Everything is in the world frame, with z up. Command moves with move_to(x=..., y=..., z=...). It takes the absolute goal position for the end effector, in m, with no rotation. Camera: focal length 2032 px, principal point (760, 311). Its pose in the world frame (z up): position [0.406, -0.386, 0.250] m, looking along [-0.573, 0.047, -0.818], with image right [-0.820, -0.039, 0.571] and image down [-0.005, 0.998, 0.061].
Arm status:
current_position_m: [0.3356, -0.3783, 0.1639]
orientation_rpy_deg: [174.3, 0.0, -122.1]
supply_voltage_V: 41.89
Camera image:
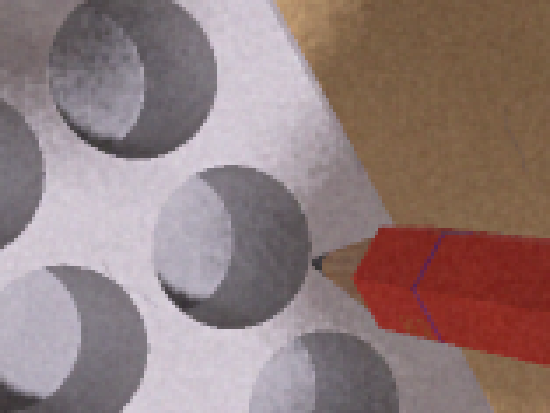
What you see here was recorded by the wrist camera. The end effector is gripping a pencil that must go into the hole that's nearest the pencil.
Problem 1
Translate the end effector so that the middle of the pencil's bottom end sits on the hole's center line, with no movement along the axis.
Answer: move_to(x=0.3359, y=-0.3790, z=0.1639)

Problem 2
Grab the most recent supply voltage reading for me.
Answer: 41.89 V

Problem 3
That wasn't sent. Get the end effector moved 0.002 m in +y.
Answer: move_to(x=0.3356, y=-0.3763, z=0.1639)
